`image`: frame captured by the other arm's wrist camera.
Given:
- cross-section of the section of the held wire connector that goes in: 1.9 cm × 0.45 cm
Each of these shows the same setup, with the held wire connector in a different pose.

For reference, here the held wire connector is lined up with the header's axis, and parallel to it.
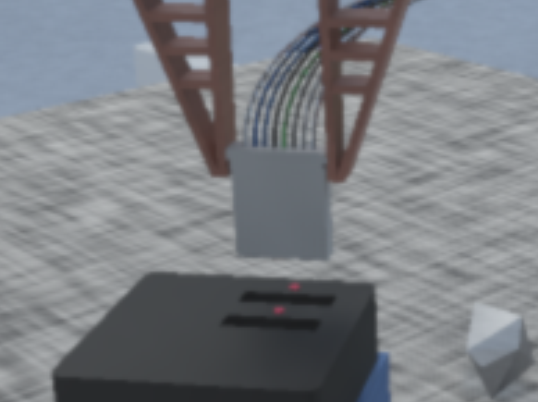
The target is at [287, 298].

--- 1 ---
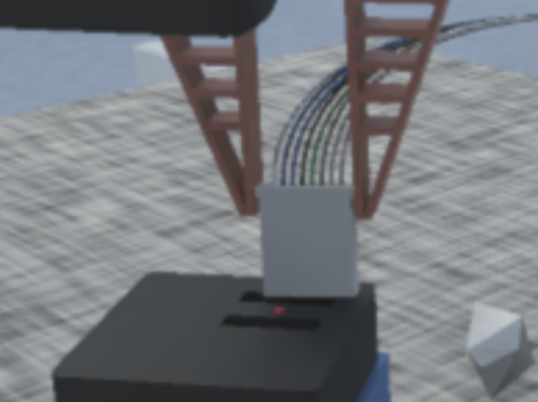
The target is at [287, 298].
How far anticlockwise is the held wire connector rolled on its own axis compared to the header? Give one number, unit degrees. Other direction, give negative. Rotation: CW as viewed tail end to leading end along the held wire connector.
+2
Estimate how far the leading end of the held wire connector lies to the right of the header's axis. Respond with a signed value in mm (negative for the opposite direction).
+4.9
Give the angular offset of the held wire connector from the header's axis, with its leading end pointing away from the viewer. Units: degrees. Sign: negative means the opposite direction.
-6
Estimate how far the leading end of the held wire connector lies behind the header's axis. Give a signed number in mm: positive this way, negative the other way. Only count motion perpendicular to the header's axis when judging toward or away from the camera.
+0.2
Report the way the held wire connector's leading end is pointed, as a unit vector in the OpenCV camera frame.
[0.01, 0.98, 0.21]

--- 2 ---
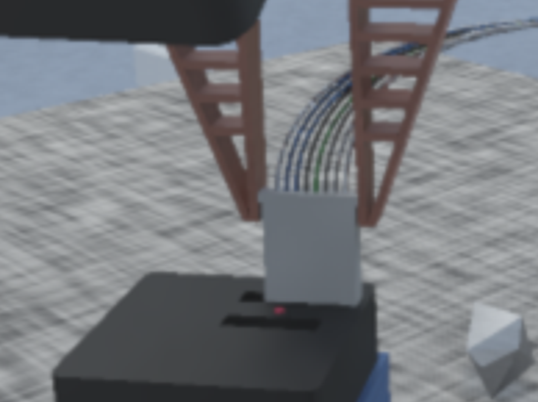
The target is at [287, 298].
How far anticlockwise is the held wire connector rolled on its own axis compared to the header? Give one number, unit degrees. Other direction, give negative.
+2
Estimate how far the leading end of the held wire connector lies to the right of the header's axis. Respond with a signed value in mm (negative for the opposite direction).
+5.2
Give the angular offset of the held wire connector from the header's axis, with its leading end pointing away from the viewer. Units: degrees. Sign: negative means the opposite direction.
-4
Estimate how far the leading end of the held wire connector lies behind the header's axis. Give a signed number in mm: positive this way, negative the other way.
-2.6
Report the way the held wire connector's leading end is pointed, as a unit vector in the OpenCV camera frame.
[-0.01, 0.97, 0.24]

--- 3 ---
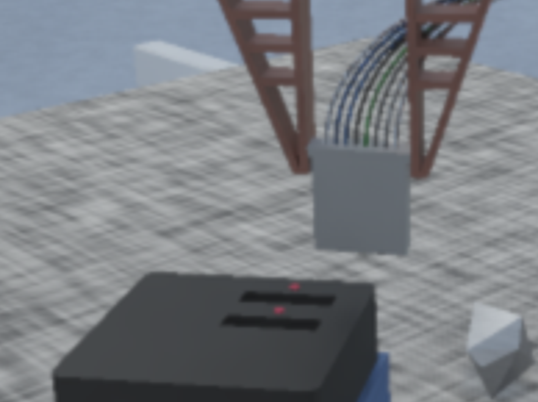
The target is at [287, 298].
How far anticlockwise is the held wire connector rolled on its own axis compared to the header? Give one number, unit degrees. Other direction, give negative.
+2
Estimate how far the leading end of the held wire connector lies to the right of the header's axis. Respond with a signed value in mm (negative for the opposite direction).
+15.7
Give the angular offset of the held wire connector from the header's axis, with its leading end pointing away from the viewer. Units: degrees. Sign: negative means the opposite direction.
+6
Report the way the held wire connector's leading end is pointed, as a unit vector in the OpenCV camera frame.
[-0.03, 0.91, 0.40]

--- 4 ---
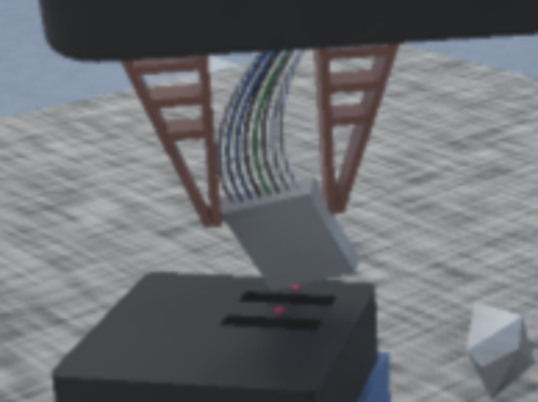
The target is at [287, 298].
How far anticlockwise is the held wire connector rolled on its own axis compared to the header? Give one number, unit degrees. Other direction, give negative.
-1
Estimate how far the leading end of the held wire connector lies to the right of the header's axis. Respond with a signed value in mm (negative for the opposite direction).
+6.0
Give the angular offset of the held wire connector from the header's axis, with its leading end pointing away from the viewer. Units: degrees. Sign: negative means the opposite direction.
+18
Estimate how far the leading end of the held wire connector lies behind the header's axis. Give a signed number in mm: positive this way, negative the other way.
-2.9
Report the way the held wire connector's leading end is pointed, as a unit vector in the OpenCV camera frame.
[0.34, 0.72, 0.60]
